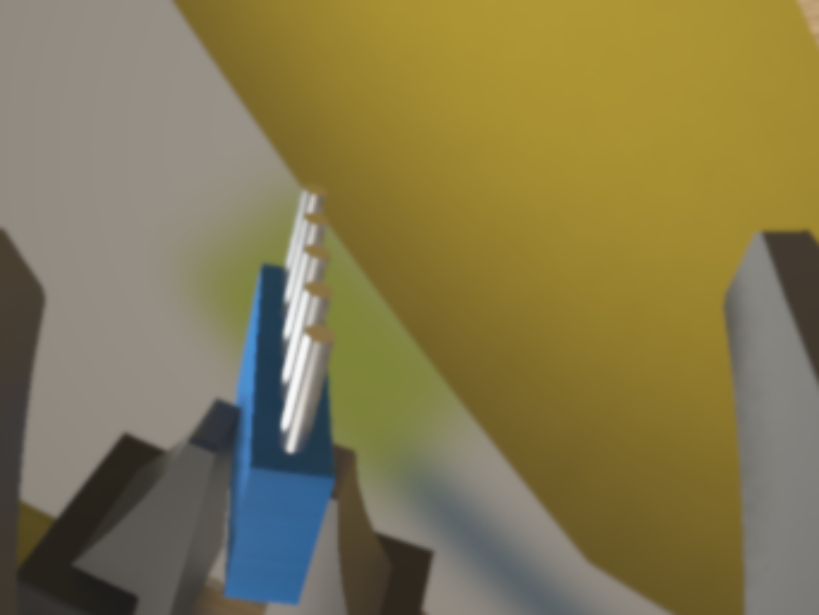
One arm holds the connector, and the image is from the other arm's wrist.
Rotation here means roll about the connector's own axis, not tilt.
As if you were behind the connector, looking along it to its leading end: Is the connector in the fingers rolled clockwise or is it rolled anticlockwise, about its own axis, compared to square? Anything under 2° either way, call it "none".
clockwise
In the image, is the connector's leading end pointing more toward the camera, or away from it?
toward
